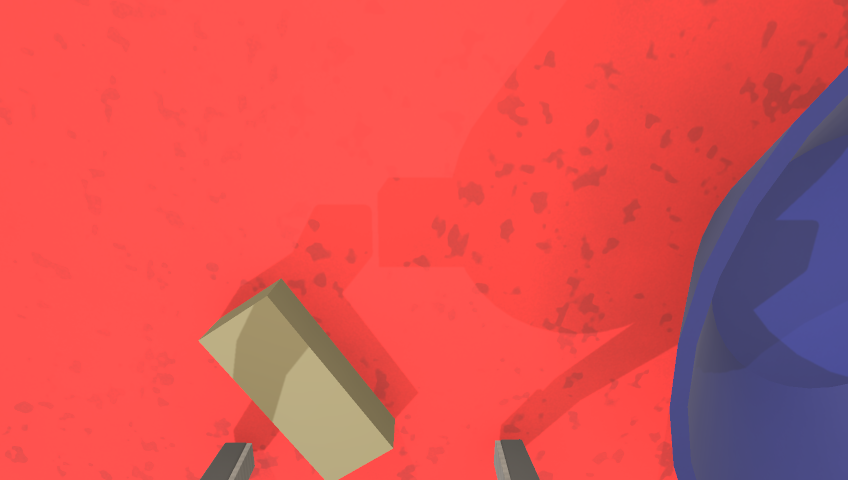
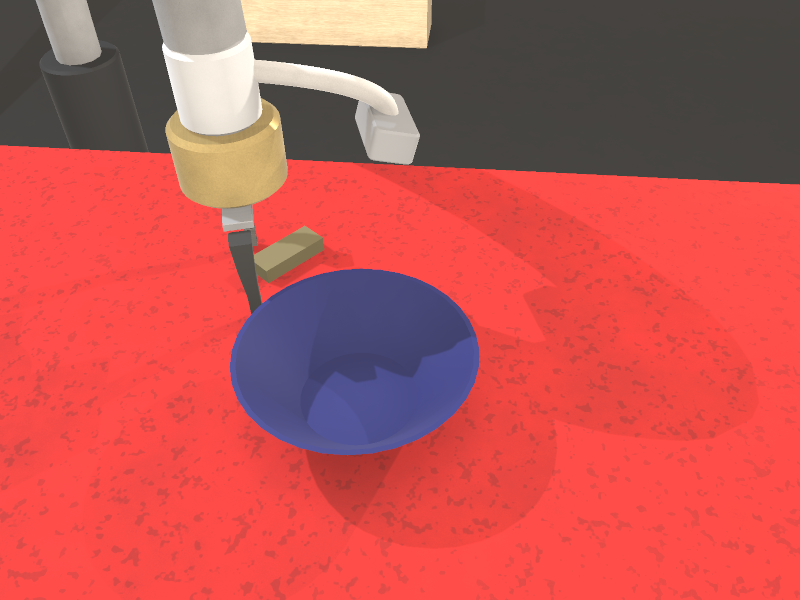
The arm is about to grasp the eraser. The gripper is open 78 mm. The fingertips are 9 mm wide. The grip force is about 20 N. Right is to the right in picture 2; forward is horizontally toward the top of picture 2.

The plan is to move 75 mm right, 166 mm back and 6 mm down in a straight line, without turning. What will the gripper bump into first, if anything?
The eraser
